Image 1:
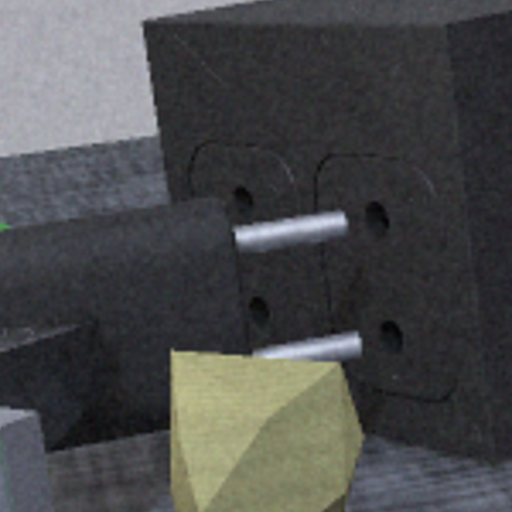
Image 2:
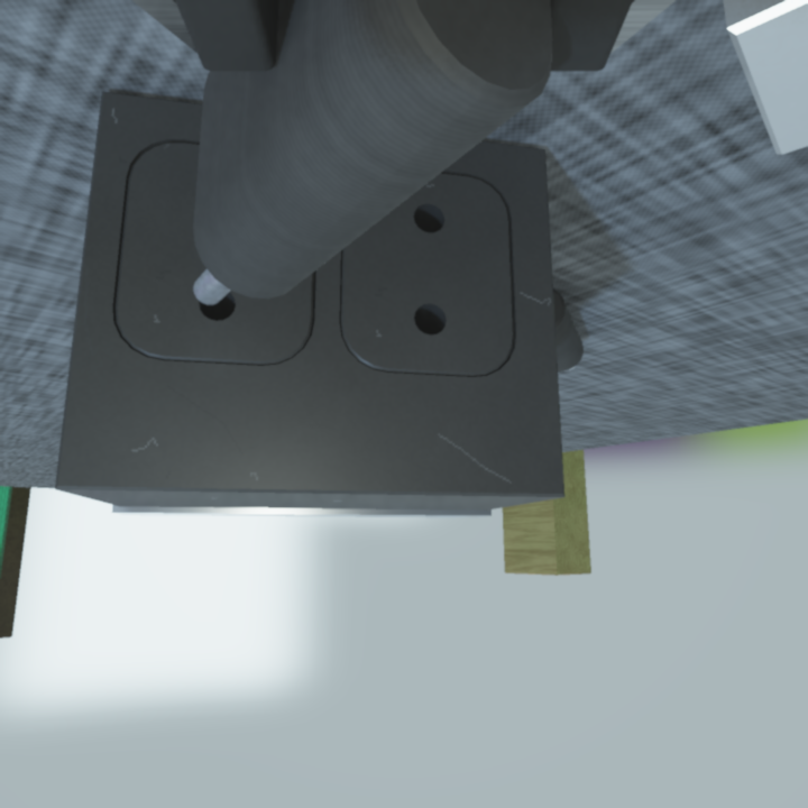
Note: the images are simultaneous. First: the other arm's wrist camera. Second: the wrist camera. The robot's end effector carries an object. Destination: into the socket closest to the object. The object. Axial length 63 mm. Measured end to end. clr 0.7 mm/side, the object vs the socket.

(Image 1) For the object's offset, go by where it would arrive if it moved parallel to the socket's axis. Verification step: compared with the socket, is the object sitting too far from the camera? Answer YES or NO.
NO
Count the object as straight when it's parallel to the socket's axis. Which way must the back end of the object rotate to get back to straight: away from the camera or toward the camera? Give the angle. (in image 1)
Toward the camera, 21°
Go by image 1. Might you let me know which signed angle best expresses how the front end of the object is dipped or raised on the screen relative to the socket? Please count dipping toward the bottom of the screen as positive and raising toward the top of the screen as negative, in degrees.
+6°
